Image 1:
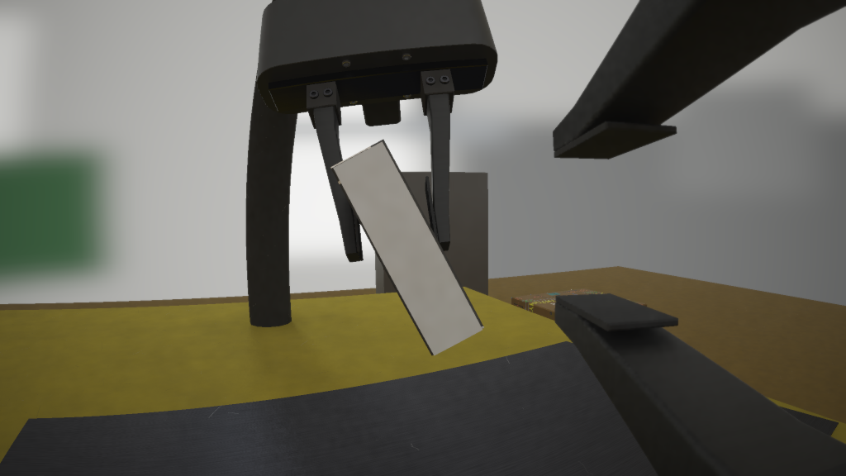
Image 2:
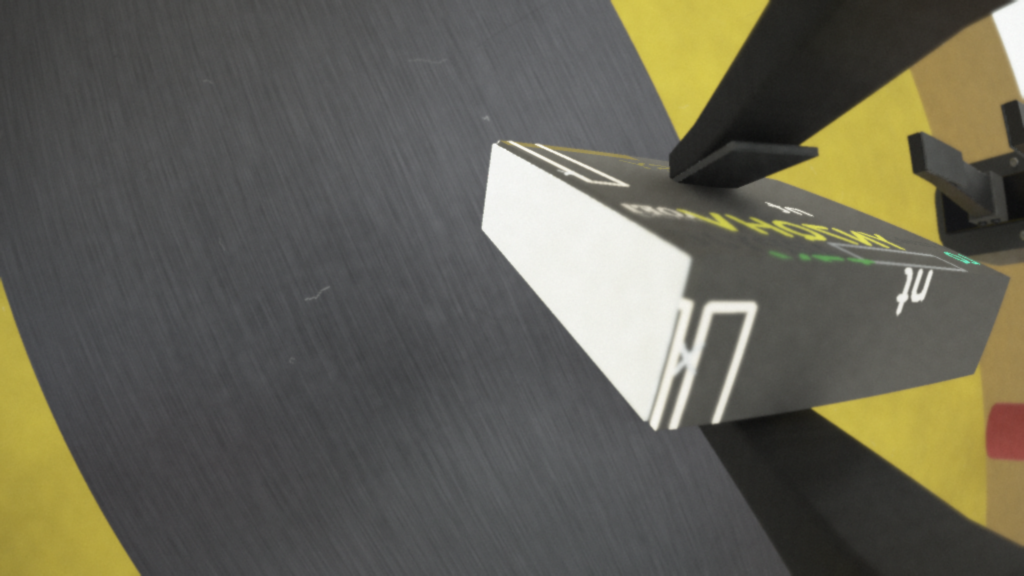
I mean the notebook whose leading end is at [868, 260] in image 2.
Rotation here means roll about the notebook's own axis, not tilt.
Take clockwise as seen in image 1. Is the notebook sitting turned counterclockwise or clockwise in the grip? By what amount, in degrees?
21° counterclockwise
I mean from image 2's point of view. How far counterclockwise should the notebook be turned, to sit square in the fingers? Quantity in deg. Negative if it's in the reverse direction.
21
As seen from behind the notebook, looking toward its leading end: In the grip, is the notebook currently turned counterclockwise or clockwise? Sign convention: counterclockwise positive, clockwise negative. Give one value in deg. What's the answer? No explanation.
-21
